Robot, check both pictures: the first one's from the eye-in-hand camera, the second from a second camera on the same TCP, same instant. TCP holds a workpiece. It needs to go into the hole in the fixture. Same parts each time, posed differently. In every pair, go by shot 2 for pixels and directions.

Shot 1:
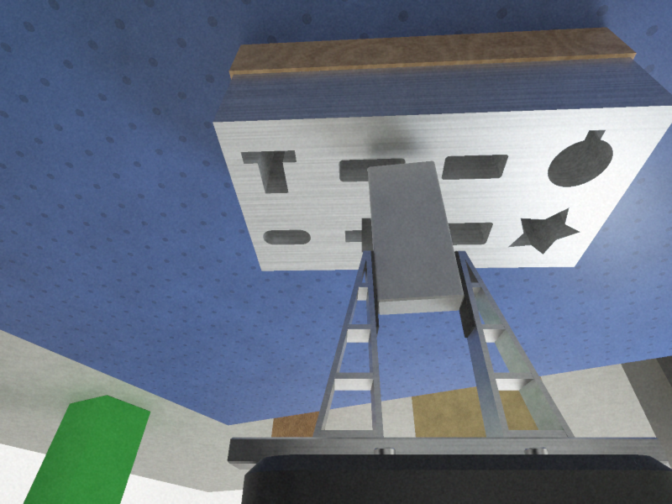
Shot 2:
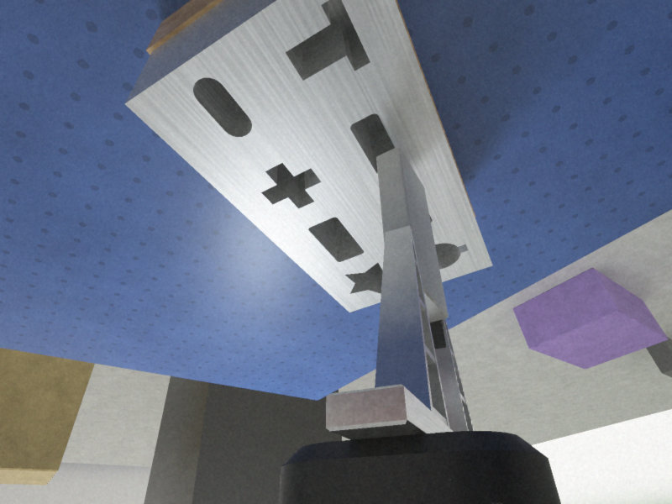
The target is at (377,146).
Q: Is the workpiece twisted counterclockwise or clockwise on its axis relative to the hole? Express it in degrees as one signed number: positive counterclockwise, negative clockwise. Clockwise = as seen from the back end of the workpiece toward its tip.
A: 4

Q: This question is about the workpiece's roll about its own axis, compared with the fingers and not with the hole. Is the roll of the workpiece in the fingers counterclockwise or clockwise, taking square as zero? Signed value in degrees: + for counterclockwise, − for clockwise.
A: 7

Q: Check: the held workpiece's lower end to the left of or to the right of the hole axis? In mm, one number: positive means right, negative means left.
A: 7

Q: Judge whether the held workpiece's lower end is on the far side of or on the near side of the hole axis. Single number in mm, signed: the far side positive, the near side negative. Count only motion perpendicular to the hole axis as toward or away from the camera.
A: 11

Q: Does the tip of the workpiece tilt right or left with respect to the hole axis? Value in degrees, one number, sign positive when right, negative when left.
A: 5

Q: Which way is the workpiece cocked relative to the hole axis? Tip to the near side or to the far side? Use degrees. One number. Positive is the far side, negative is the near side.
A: -2
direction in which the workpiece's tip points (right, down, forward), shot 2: [0.00, -0.81, 0.58]

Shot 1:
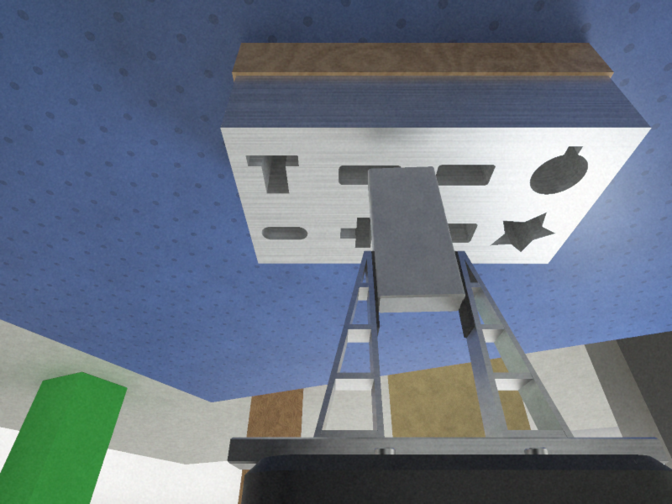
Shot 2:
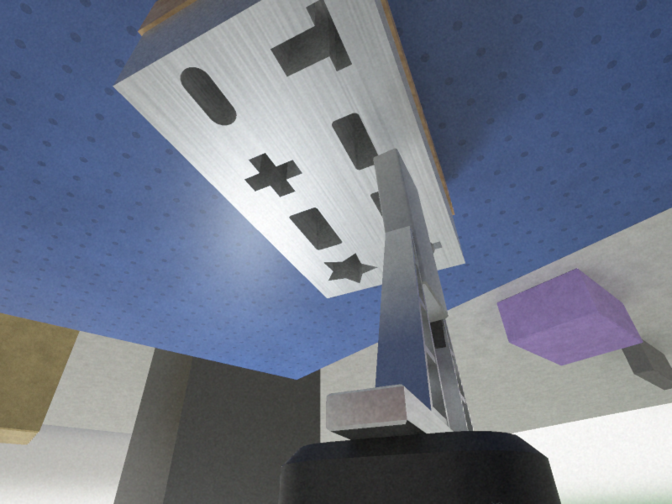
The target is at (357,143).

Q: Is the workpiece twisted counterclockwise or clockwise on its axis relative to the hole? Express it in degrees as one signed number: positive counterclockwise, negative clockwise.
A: 3

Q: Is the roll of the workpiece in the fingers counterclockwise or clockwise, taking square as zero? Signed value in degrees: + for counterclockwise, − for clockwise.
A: 3

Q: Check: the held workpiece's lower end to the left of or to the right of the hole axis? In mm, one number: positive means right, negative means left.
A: 15

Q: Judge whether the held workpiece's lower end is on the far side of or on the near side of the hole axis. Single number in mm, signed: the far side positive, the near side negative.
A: 8

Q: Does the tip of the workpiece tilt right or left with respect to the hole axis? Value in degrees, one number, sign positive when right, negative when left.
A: -1

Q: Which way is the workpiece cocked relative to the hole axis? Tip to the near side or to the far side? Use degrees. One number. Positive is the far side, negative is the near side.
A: 0
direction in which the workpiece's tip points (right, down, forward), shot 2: [-0.05, -0.80, 0.60]

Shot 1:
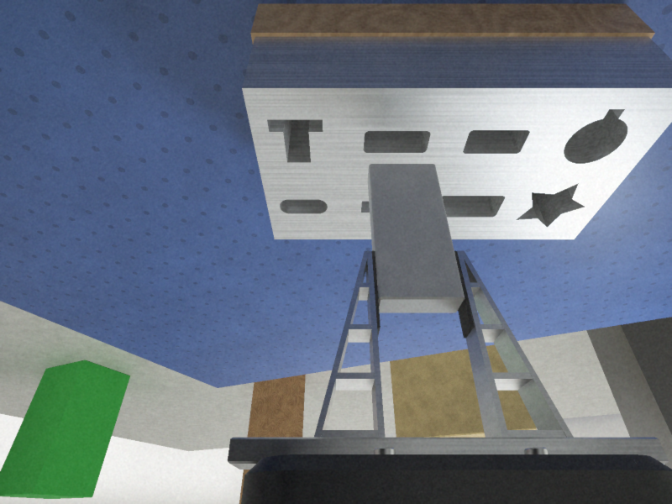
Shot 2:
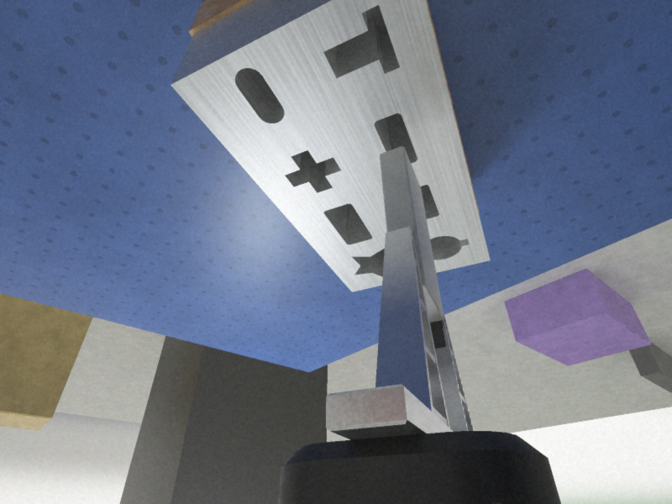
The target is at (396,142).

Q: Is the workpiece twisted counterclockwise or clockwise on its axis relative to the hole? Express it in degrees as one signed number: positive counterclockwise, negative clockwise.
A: 0

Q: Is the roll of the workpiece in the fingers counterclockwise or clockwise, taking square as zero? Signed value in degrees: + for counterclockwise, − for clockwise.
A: 0

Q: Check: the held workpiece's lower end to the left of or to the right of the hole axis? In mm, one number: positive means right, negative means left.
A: 0

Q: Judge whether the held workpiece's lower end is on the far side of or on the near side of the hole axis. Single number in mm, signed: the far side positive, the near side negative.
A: 0

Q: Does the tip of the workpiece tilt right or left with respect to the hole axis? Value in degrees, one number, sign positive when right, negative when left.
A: 0

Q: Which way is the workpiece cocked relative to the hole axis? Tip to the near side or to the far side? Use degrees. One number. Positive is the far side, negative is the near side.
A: 0
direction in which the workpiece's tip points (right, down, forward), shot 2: [0.00, -0.81, 0.58]

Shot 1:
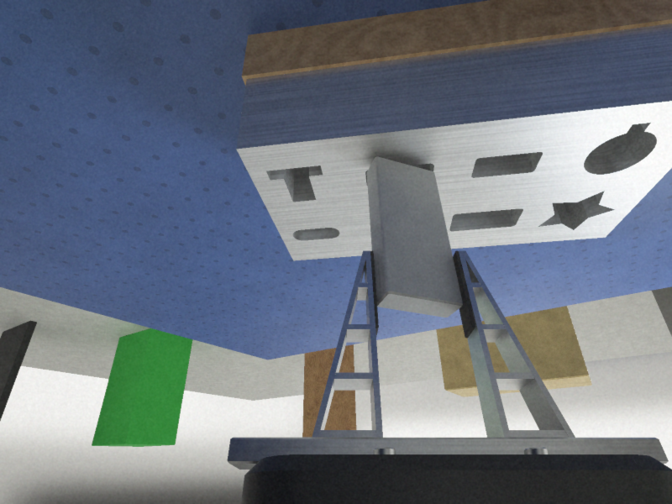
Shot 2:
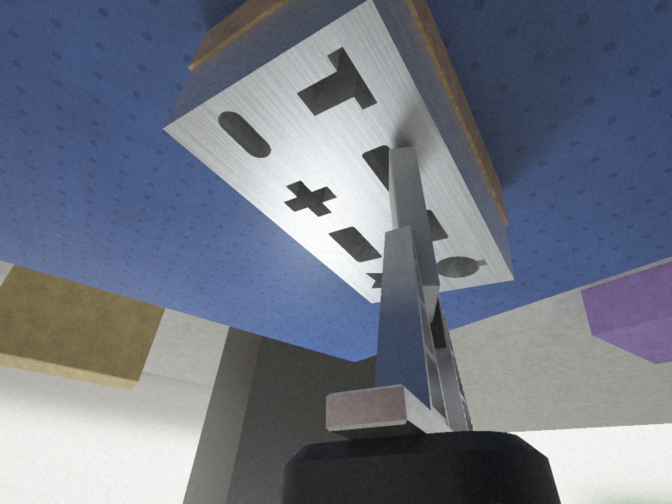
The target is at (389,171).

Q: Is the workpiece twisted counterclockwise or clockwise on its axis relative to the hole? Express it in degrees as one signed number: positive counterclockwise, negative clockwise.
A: -26

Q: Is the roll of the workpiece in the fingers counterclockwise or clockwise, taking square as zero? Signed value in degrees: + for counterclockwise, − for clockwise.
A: -18

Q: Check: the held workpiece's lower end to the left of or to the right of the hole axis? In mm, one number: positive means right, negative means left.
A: 5

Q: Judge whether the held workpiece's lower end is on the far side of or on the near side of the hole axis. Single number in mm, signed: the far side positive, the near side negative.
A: -2

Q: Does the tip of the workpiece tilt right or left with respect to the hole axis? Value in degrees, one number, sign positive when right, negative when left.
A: -6

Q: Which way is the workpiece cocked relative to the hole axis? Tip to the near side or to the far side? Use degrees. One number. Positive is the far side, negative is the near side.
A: 3
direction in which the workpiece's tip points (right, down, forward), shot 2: [0.00, -0.81, 0.58]
